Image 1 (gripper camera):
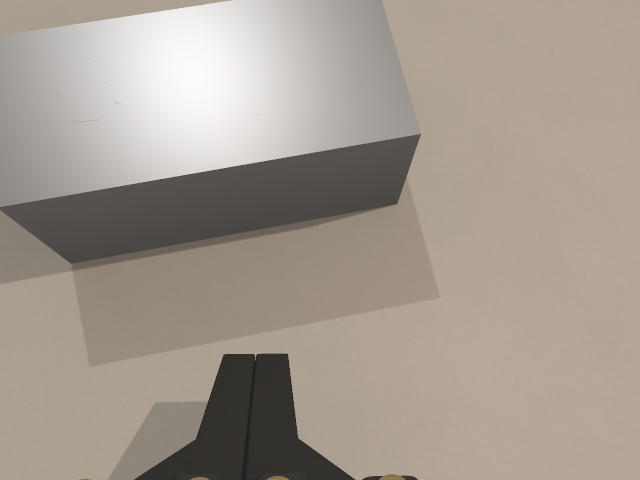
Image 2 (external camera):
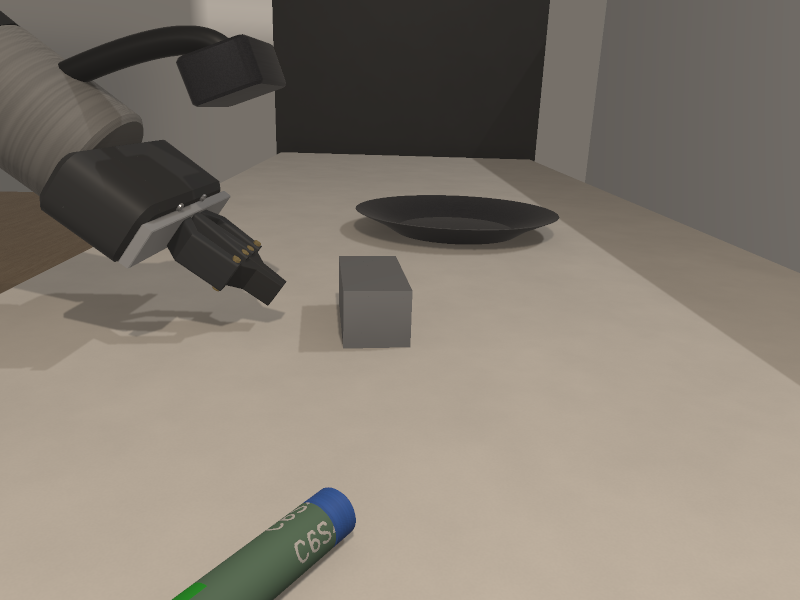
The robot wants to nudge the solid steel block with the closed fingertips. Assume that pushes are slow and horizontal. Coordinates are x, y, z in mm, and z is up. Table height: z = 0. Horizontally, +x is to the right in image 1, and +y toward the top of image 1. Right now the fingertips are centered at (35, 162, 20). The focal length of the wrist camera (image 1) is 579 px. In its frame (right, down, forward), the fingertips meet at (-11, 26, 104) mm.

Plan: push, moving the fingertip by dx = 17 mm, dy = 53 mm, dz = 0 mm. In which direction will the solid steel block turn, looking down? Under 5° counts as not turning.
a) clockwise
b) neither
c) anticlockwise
c
